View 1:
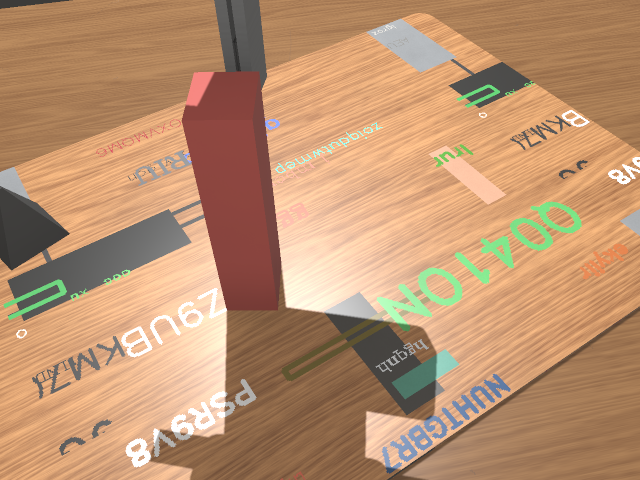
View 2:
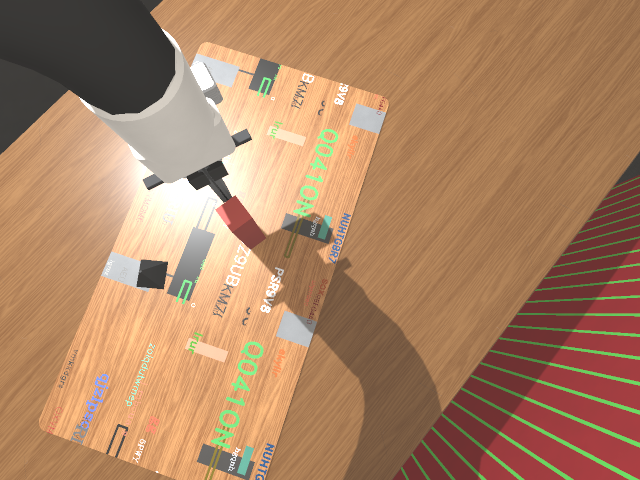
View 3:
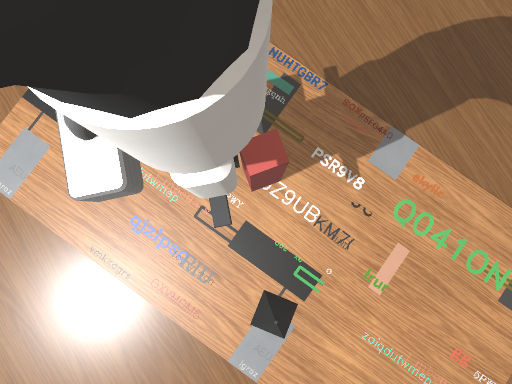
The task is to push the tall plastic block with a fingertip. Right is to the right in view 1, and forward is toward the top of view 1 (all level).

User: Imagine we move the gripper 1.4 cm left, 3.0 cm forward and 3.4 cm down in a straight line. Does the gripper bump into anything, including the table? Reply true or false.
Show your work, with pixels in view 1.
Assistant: Path of the gripper's tip: (249, 89) to (234, 110)
Height above the table: 10.2 cm to 6.8 cm
Nothing is in the way.
Answer: false
